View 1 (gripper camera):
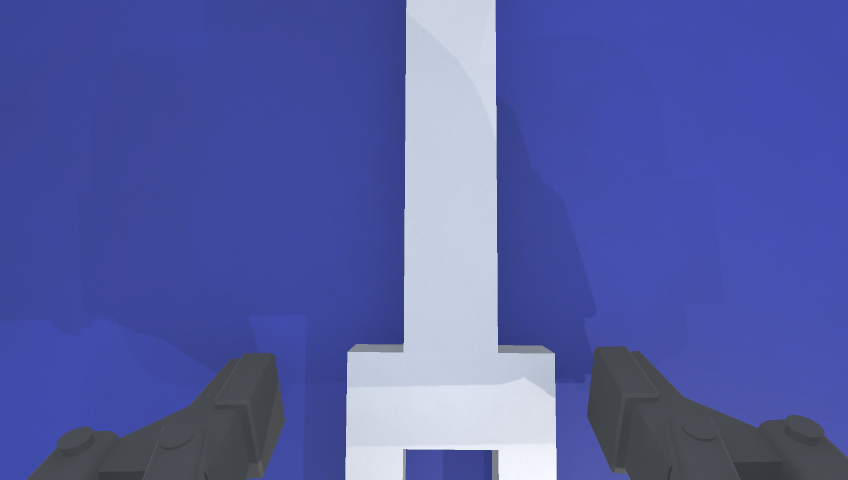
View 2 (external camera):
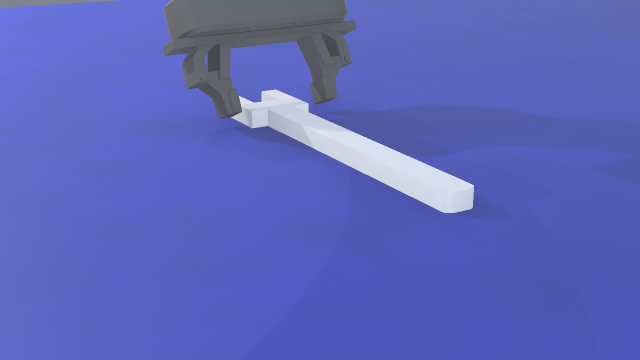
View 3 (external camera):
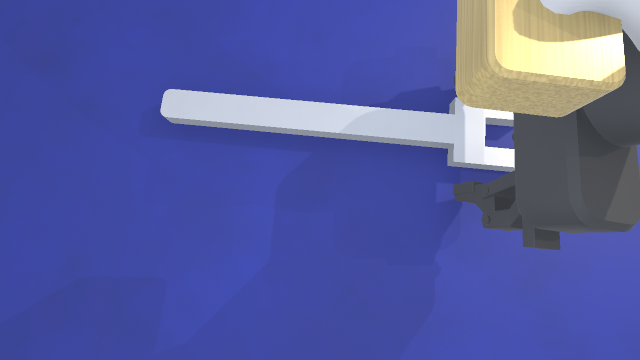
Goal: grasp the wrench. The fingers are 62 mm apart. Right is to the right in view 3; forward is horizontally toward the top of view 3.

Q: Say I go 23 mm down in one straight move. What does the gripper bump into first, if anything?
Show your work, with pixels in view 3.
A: Path of the gripper's tip: (464, 136) to (451, 147)
Height above the table: 8 mm to -15 mm
After 6 mm, a finger hits the table at (470, 191).
Answer: The table
